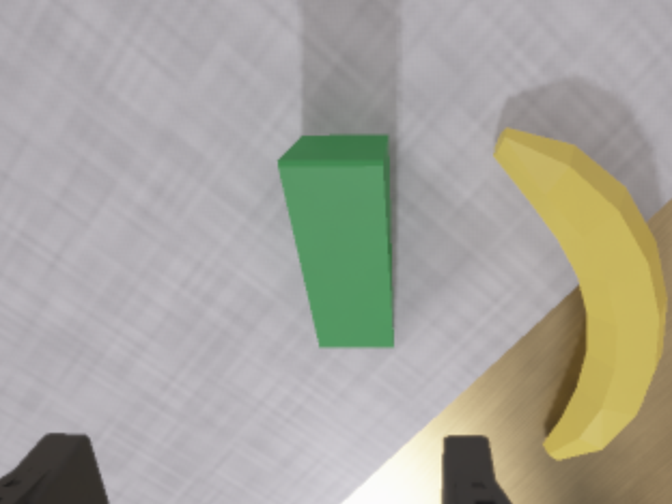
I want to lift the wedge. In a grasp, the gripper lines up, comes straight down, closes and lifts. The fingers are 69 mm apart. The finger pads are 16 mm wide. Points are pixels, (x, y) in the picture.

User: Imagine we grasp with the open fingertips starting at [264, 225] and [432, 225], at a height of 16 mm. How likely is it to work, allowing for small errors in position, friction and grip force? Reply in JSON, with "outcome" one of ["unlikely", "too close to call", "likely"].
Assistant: {"outcome": "likely"}
